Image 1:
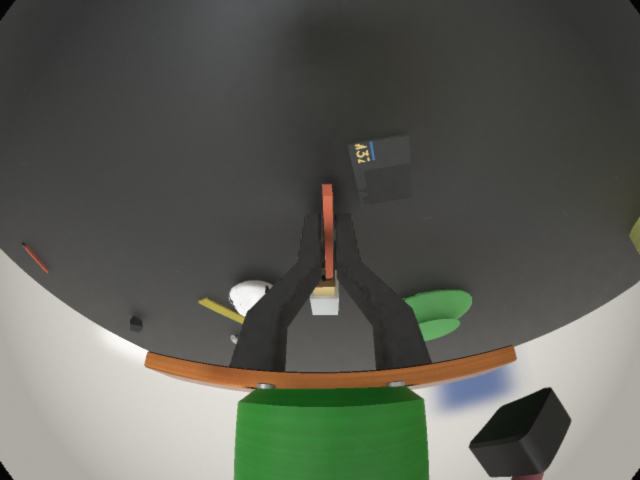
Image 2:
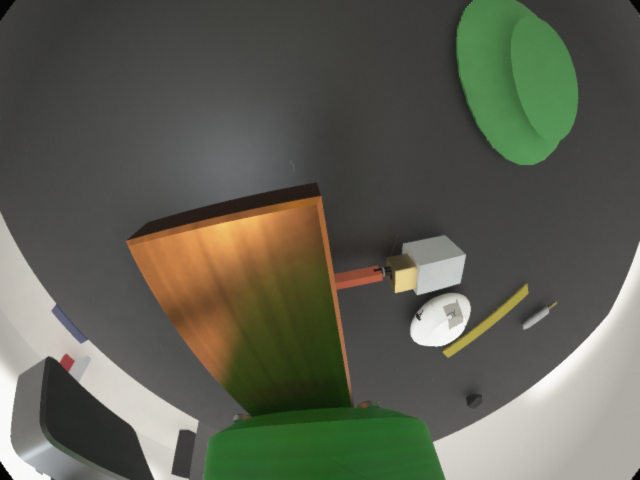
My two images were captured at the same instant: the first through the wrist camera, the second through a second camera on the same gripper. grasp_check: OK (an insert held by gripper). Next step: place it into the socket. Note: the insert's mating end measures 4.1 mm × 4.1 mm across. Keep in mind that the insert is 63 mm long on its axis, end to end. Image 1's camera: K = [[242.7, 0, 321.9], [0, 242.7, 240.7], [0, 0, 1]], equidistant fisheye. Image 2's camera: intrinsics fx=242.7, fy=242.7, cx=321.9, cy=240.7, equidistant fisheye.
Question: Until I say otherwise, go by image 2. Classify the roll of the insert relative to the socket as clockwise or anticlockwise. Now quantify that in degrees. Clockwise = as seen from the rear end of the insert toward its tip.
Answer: Can't tell exactly from this view: somewhere between 15 degrees clockwise and 22 degrees anticlockwise. I'd look again from closer, or from another side.
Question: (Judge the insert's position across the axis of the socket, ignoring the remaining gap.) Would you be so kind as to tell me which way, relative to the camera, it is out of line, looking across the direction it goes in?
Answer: Toward the camera
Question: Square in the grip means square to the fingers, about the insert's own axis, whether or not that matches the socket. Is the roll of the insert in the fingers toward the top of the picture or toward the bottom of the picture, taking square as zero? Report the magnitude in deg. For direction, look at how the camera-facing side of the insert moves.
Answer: Can't tell exactly from this view: somewhere between 9 degrees up and 28 degrees down. I'd look again from closer, or from another side.
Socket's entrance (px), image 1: (323, 277)
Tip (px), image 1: (329, 277)
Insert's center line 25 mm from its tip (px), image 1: (328, 251)
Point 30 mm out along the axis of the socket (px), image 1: (322, 244)
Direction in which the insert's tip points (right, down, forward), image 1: [0.03, 0.64, 0.77]
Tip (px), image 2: (390, 270)
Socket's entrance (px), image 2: (390, 275)
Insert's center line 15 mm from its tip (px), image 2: (359, 277)
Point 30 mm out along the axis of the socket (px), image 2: (328, 287)
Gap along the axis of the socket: 0 mm
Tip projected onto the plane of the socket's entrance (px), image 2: (391, 270)
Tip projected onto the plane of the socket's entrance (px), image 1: (329, 277)
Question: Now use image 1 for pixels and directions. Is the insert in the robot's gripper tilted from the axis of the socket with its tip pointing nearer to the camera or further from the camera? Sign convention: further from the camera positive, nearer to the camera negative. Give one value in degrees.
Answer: 0
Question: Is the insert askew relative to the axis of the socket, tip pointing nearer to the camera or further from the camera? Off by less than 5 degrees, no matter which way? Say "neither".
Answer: neither
